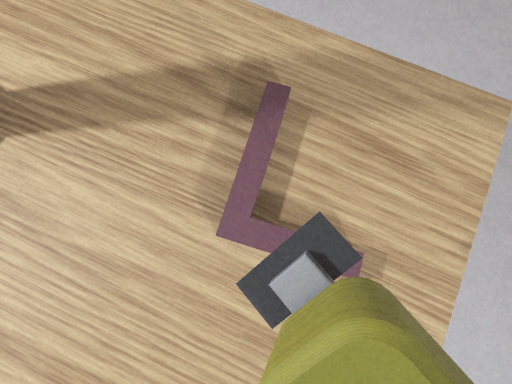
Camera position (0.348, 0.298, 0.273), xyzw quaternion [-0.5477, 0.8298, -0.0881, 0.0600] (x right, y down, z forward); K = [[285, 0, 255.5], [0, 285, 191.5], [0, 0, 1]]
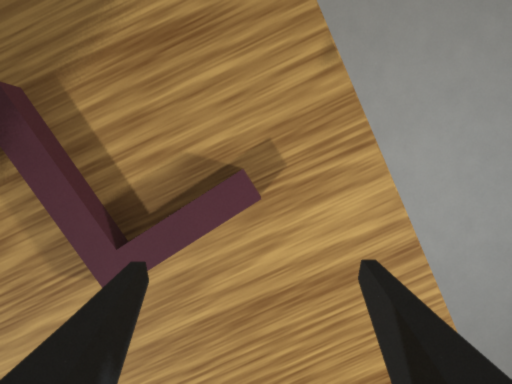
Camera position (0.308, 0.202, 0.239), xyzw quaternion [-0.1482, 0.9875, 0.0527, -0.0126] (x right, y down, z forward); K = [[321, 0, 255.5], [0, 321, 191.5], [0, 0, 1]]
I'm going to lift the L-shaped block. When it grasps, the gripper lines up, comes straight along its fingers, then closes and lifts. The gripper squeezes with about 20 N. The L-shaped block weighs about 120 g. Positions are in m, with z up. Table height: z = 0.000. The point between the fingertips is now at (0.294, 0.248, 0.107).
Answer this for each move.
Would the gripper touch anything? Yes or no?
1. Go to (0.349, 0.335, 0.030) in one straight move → No
